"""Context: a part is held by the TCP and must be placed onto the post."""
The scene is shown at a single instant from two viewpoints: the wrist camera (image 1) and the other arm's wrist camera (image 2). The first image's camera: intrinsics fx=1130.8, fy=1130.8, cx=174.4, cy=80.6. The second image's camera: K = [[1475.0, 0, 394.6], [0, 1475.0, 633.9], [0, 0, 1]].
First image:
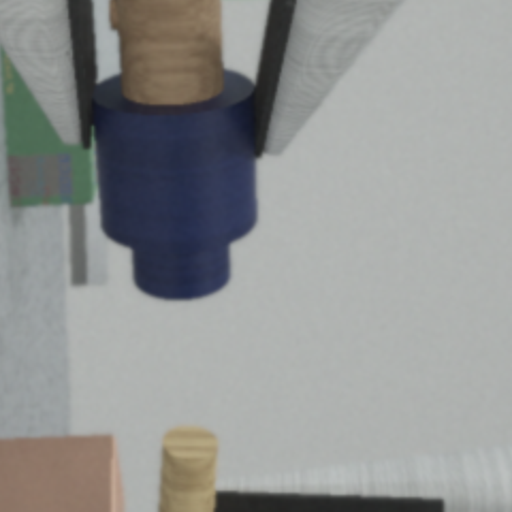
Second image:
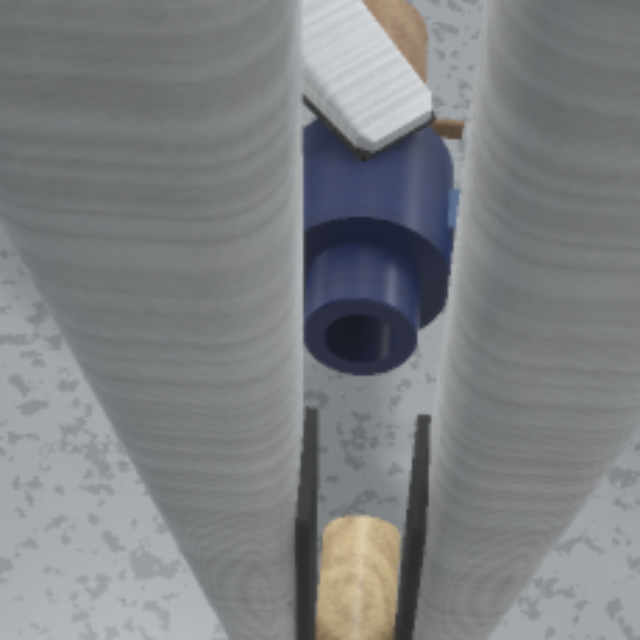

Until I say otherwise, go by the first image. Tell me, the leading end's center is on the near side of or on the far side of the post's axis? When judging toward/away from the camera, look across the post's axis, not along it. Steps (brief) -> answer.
The first image: leading end at [182, 277], post at [190, 441]
The second image: leading end at [359, 339], post at [361, 534]
Let g be the gap along the axis, d the offset away from the first image's camera, and s the offset to the right in the first image
s ≈ -3.2 mm
In the first image it looks 24.9 mm out along the axis: 0.82 g + 0.57 d + 0.01 s = 24.9
In the second image it looks -2.2 mm across the axis (right is positive): 1.0 d + 0.04 s = -2.2
Solving: g = 31.8 mm, d = -2.1 mm
Final answer: Near side
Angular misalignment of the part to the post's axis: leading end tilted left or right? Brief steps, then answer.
Leading end at [182, 277]
30 mm back along its center line: [173, 101]
If it were straight, that would be at [193, 101]
The difference has a component of 19.9 px left
At about 6.55 px/mm, that's 19.9 / 6.55 = 3.0 mm
Its tail end leans asin(3.0 / 30) = 6° that way, so its leading end points right
Final answer: Right
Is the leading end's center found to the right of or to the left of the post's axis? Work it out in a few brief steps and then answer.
Leading end at [182, 277], post at [190, 441]
Gap along the axis ≈ 31.8 mm
Pushed straight on, it lands at [171, 447]
Its miss has a component of 18.9 px left
Scale that way ≈ 5.89 px/mm
Offset = 18.9 / 5.89 = 3.2 mm
Final answer: Left
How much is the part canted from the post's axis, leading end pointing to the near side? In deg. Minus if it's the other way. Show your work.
Leading end at [182, 277]
30 mm back along its center line: [173, 101]
If it were straight, that would be at [193, 101]
The difference has a component of 0.5 px to the near side
At about 2.07 px/mm, that's 0.5 / 2.07 = 0.2 mm
Its tail end leans asin(0.2 / 30) = 0° that way
Final answer: 0
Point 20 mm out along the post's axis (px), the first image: [197, 338]
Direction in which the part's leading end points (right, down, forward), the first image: [0.05, 0.95, 0.30]
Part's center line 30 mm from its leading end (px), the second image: [369, 183]
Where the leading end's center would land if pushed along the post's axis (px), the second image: [344, 544]
